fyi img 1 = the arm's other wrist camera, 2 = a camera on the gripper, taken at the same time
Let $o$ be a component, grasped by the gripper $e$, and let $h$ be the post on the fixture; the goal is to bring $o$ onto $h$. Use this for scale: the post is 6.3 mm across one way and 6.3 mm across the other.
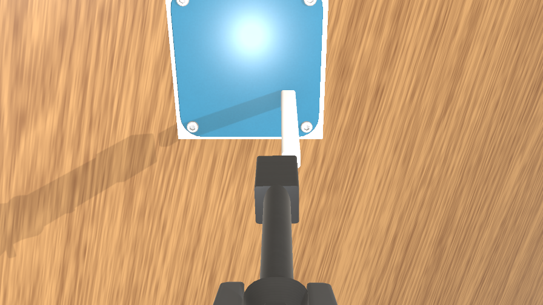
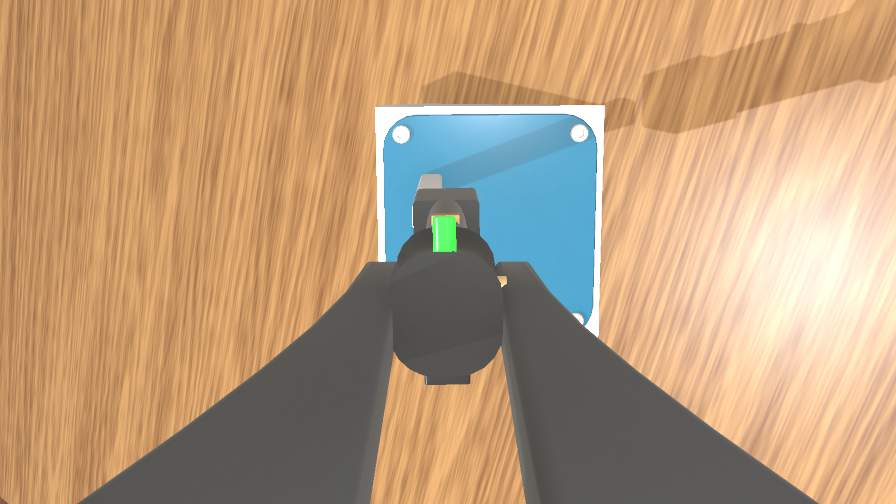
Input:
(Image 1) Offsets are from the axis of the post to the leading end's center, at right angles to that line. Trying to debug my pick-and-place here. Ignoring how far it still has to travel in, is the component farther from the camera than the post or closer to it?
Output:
Farther
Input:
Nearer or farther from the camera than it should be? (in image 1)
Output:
farther
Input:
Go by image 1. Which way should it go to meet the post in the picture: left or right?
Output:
Right
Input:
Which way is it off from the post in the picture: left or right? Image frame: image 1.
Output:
Left
